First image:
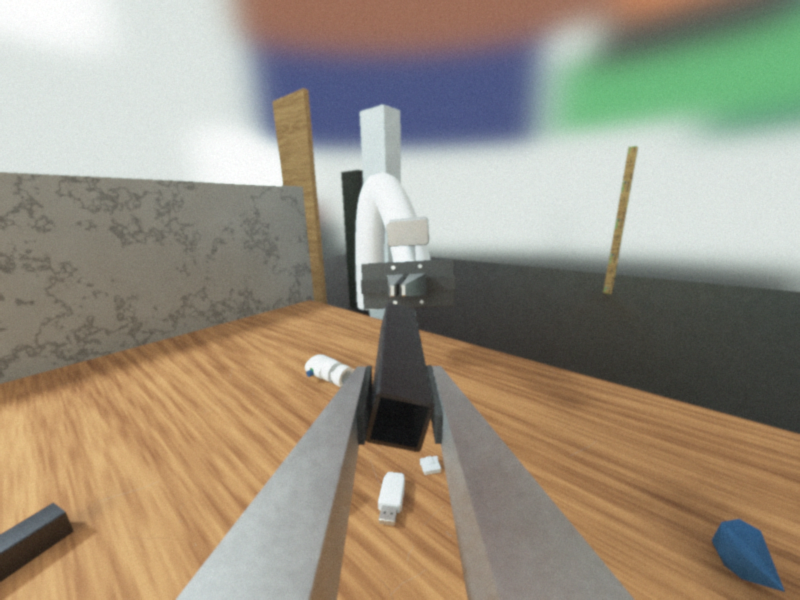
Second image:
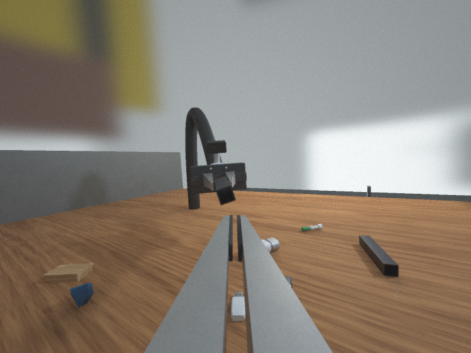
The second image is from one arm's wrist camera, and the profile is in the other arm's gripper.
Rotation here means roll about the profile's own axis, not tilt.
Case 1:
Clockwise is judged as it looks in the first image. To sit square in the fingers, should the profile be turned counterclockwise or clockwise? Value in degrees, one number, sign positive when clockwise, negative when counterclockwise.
-13.7
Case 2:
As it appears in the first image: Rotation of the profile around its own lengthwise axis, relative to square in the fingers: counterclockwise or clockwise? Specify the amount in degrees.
13.7 degrees clockwise
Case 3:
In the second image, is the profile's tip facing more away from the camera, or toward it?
Toward
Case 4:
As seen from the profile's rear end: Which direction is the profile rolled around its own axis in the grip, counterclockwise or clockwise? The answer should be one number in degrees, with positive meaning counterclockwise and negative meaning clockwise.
-13.7
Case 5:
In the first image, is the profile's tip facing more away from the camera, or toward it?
Away
